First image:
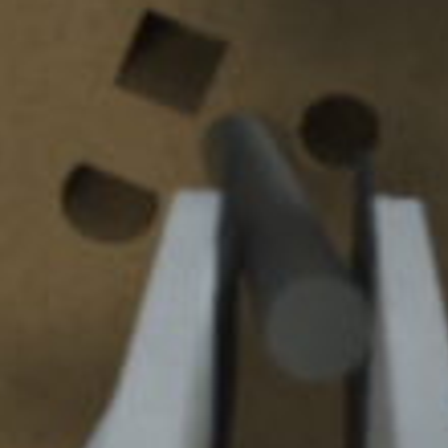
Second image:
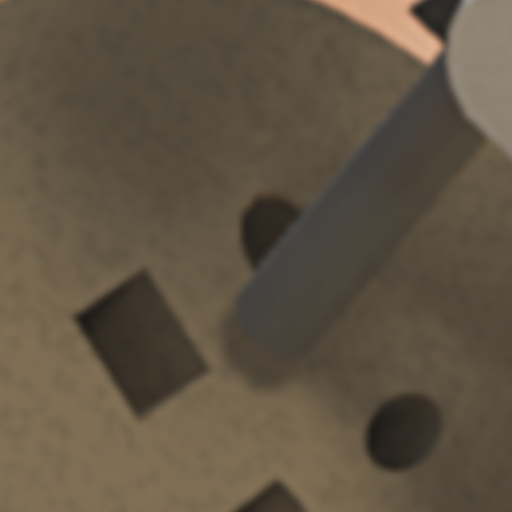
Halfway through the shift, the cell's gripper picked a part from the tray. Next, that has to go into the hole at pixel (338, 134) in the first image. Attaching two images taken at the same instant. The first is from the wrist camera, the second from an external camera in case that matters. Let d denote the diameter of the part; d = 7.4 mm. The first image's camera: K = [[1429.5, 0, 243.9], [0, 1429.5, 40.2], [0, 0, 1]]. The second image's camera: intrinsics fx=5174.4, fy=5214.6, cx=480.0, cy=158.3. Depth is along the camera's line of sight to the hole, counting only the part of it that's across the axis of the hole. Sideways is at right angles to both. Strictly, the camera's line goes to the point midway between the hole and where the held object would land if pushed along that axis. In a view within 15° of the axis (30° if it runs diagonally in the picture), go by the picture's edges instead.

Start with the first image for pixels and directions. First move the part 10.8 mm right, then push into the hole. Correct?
No. Tilt the part's tail end 9° left and 13° to the far side, pivoting on its tip. Then make that move, and guide it straight in.
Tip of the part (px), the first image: [235, 148]
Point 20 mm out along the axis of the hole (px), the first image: [340, 222]
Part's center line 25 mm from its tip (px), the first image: [265, 213]
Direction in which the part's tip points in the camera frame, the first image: [-0.11, -0.15, 0.98]
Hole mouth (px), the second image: [285, 244]
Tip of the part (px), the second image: [276, 320]
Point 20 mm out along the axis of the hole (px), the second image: [445, 149]
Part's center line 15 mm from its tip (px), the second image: [373, 204]
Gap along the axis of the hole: 4.4 mm
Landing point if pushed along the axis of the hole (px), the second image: [242, 340]
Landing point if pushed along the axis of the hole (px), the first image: [237, 131]
